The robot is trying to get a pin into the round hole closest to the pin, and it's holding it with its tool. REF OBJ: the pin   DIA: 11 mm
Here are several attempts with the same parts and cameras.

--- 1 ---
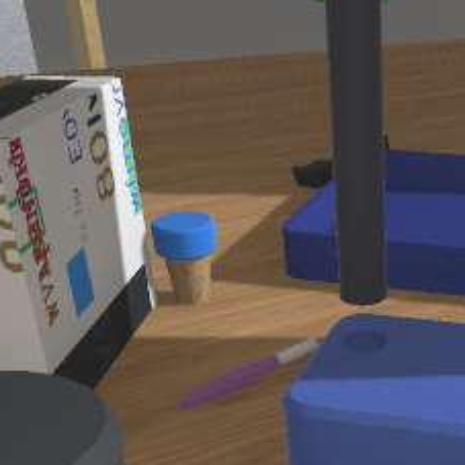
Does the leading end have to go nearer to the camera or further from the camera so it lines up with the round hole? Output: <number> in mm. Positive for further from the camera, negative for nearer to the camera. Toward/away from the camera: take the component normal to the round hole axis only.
0.0

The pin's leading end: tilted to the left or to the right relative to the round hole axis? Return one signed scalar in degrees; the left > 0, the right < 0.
0
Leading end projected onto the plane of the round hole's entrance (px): [364, 341]

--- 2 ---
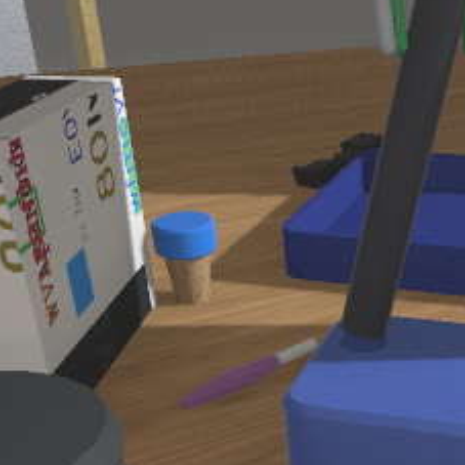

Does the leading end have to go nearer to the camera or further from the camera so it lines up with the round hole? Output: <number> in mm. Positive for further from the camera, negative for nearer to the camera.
-0.1

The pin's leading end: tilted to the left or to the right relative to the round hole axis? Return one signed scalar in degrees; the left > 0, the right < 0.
14
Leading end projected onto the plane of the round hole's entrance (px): [363, 341]

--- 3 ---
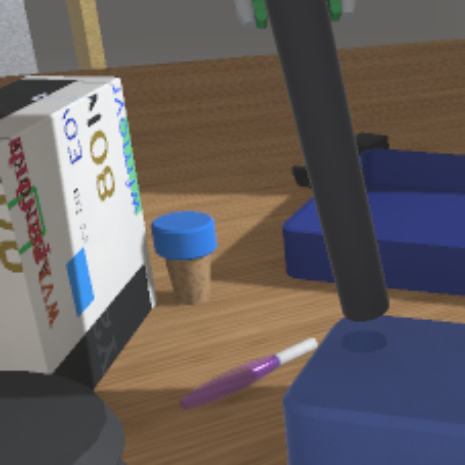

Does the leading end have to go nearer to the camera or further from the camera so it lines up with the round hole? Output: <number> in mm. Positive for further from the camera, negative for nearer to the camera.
3.9

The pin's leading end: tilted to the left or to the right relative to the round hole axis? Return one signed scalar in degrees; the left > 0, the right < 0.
-9
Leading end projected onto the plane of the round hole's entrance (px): [367, 348]

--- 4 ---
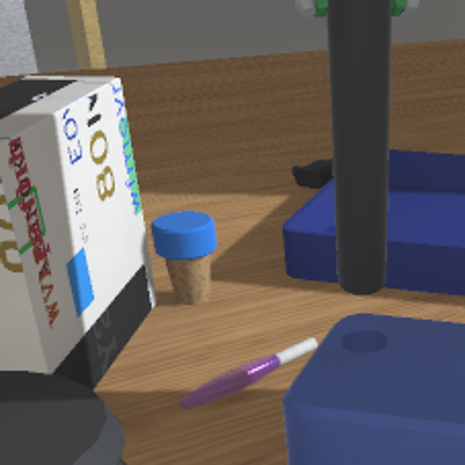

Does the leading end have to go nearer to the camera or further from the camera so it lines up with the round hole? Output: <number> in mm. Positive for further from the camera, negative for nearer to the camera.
2.3

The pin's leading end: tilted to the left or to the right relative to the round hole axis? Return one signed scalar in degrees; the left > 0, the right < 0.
1
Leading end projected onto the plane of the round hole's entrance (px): [364, 345]
